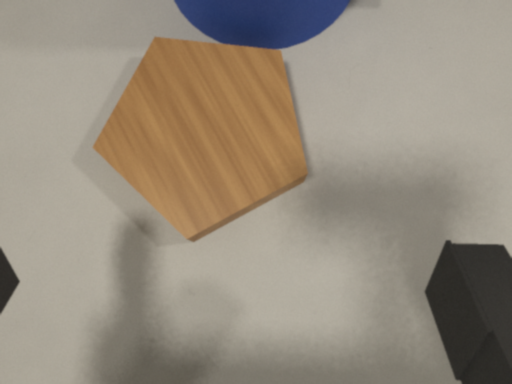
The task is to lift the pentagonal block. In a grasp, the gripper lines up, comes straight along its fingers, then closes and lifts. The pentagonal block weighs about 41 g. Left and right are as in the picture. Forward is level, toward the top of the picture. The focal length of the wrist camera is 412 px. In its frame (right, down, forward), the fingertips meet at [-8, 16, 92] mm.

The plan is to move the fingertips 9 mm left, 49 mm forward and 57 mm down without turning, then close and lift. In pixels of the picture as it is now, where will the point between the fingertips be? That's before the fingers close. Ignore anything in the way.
[212, 134]

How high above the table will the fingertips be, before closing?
13 mm

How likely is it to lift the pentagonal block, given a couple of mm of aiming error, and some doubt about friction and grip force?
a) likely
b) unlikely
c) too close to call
a

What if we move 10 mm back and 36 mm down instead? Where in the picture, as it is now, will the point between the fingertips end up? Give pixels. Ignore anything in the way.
[230, 296]
